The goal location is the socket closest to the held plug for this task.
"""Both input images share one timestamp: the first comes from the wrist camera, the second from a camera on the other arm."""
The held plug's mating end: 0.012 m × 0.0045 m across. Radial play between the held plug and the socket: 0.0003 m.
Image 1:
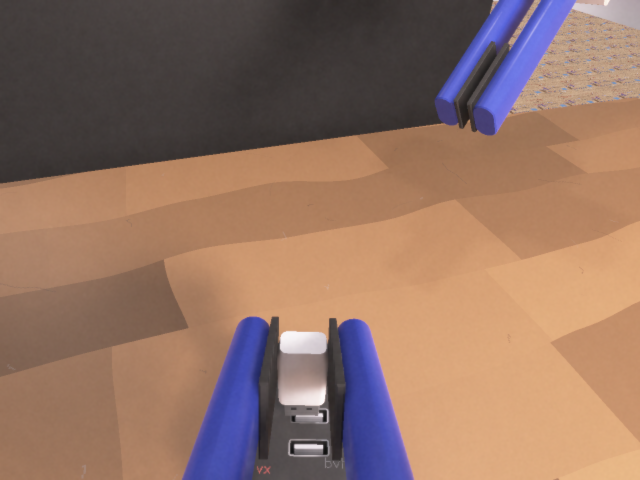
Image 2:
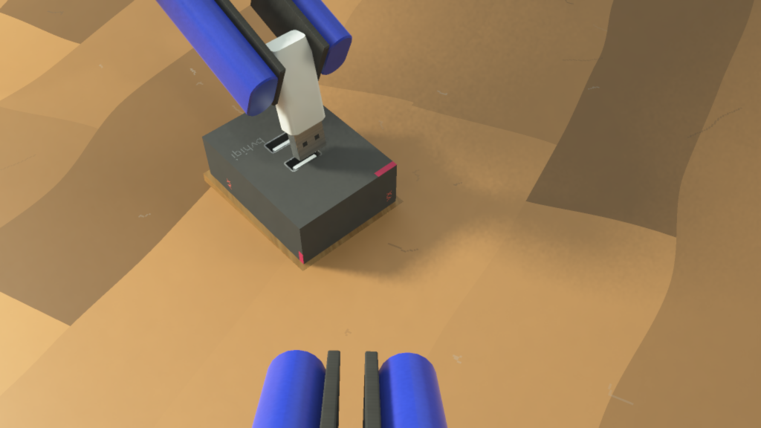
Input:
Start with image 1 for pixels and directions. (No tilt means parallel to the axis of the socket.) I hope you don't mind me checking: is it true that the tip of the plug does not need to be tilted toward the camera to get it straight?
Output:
No

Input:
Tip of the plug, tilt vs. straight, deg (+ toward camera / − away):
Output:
-11°

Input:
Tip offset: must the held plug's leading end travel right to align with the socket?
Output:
yes

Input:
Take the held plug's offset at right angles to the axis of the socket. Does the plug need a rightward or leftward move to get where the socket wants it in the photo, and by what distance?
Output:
Rightward, 3 mm
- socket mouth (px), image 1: [309, 415]
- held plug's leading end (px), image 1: [301, 409]
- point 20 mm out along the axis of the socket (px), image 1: [310, 379]
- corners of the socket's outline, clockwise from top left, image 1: [291, 409], [326, 409], [327, 422], [291, 421]
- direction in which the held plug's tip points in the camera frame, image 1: [-0.04, 0.70, 0.71]
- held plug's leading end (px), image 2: [310, 150]
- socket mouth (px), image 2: [303, 158]
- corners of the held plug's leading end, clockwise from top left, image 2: [292, 156], [319, 140], [327, 145], [300, 161]
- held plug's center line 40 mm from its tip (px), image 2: [287, 52]
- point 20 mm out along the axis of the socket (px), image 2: [298, 117]
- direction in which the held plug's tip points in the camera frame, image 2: [0.12, 0.73, 0.67]
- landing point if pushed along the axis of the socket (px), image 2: [310, 155]
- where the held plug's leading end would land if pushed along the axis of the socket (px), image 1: [301, 413]

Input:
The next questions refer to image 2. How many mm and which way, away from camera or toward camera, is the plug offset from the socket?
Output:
1 mm away from the camera.
